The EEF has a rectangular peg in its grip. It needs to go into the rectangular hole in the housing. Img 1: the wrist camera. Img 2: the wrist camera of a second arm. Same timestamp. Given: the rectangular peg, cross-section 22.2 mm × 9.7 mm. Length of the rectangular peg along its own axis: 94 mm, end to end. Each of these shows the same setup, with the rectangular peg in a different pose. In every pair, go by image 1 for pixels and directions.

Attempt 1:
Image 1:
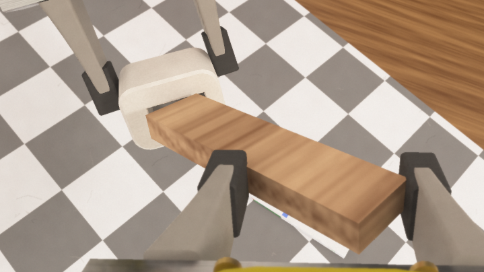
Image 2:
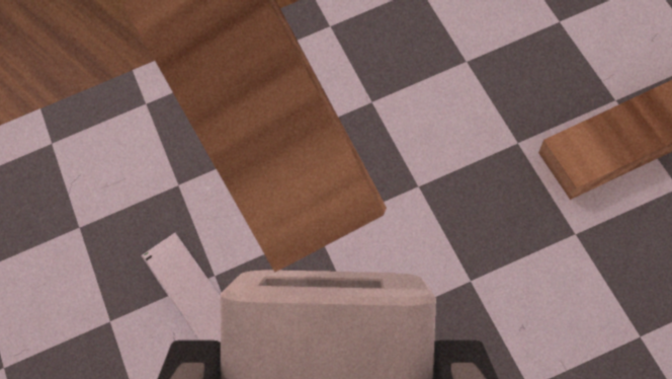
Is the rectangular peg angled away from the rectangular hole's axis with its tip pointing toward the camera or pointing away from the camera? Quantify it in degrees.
away, 5°
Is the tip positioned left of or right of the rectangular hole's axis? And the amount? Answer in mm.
left, 2.2 mm
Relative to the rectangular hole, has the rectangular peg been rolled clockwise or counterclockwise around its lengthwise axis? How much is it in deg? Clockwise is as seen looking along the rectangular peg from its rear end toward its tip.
clockwise, 7°

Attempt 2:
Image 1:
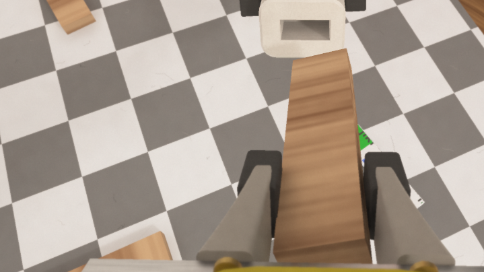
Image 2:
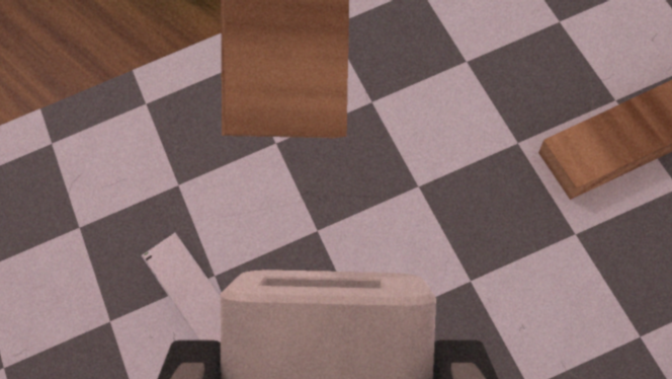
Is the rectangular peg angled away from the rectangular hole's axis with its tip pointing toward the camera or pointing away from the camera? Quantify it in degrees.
0°
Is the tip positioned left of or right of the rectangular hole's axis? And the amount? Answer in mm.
right, 7.9 mm
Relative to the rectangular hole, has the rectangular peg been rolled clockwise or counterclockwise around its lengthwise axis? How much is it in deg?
counterclockwise, 15°
